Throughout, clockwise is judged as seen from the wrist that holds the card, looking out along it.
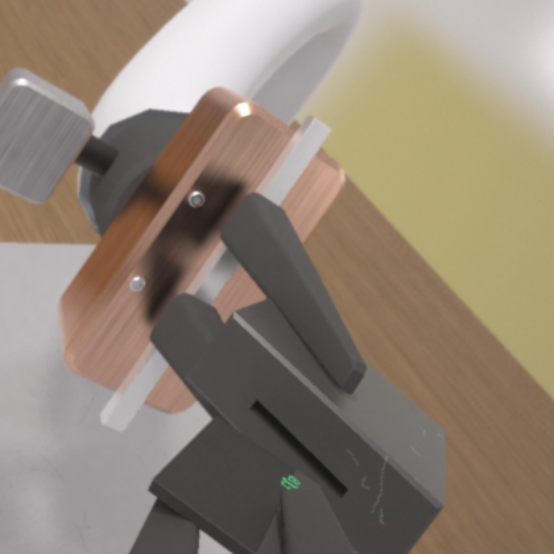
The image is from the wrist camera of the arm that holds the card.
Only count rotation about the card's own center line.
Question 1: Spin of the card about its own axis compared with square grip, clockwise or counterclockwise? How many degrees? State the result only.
Clockwise, 27°
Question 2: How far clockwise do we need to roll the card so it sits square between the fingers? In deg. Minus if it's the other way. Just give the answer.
-27
